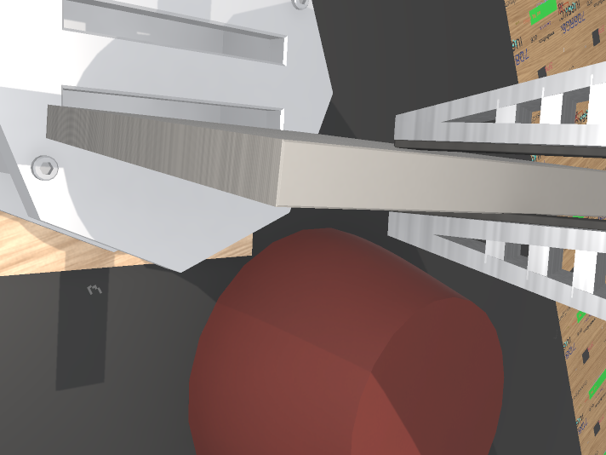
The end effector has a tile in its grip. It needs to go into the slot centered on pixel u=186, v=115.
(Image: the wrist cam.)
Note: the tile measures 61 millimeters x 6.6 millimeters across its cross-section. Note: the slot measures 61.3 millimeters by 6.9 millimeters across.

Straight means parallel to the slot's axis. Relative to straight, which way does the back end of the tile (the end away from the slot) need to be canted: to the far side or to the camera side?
Far side

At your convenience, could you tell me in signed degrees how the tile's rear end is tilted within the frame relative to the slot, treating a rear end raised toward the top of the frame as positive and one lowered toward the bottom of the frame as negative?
-3°

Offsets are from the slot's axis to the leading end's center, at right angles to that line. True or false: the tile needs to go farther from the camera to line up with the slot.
True

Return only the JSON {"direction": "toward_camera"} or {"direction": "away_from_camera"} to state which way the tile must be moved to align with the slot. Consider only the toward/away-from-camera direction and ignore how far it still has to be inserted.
{"direction": "away_from_camera"}

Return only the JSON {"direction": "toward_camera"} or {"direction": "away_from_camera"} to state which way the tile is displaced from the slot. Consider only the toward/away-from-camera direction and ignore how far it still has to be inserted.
{"direction": "toward_camera"}

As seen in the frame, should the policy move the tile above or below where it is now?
Above

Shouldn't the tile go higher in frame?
Yes

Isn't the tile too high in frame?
No
